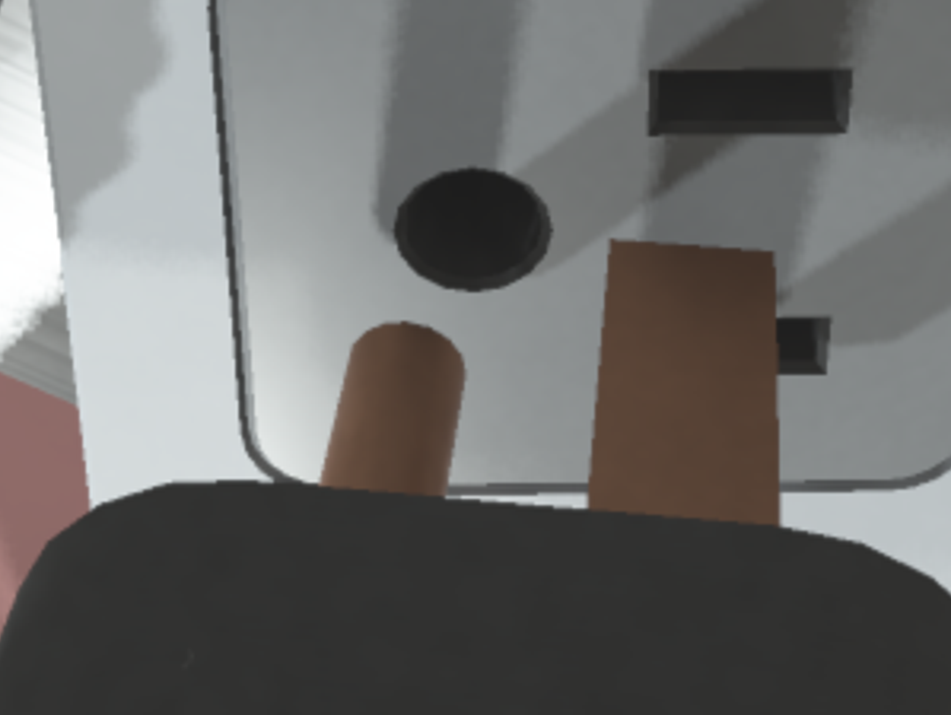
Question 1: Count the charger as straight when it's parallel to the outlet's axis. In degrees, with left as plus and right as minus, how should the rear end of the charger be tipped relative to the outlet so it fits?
-6°

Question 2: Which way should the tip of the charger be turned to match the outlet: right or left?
Left

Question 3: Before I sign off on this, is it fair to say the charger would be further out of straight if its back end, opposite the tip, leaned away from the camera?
No

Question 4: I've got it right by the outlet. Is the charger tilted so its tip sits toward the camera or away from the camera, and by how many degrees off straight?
Tip away from the camera, 2°

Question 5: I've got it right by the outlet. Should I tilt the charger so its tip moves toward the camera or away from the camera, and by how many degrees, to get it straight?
Tip toward the camera, 2°

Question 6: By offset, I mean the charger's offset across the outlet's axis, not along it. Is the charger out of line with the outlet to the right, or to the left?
left

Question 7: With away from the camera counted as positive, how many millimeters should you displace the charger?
-3.5 mm

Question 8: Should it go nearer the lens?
Yes
